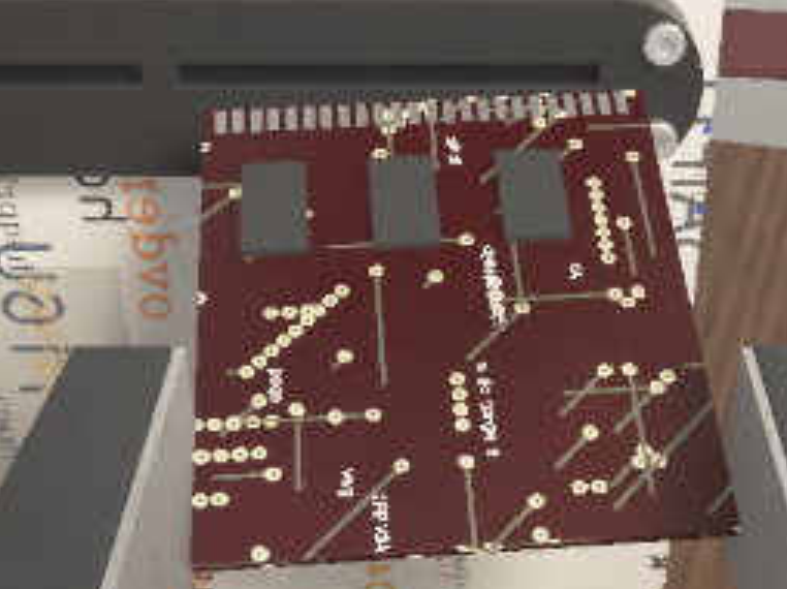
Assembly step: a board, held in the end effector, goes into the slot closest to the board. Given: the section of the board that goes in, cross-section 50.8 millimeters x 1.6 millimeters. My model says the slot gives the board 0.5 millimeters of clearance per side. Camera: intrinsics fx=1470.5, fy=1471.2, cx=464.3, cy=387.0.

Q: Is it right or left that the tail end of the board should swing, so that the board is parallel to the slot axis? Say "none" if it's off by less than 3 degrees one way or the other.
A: left

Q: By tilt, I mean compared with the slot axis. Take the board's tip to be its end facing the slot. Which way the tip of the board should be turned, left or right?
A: It should be turned to the right.

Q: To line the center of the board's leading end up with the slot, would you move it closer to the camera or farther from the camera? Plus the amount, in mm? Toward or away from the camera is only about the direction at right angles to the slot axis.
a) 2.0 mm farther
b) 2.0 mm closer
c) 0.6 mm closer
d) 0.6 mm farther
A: a

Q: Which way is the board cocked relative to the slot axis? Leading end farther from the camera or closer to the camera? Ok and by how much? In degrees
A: closer, 19 degrees
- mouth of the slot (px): (388, 76)
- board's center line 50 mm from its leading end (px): (460, 464)
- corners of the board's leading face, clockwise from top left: (208, 109), (637, 88), (635, 99), (210, 119)
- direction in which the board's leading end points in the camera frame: [-0.09, -0.80, 0.59]
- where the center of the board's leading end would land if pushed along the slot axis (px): (426, 64)
